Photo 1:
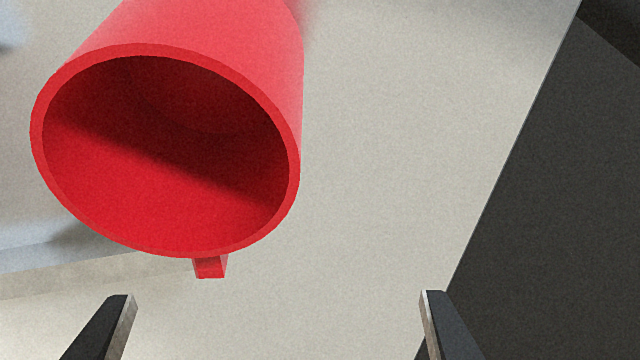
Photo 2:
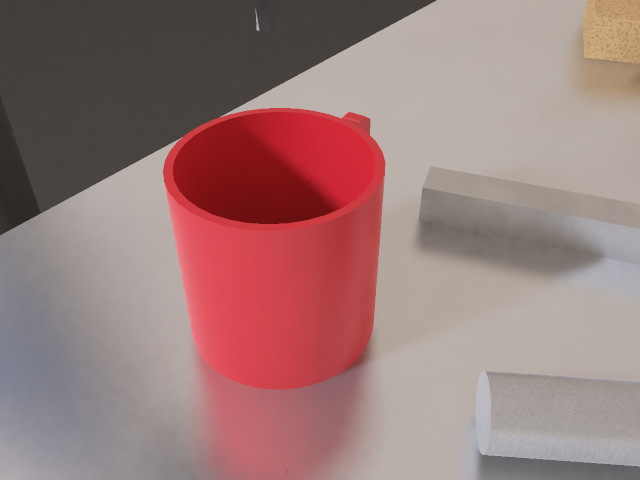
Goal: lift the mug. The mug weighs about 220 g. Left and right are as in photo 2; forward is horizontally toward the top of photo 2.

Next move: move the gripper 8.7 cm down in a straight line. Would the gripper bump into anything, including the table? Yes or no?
No
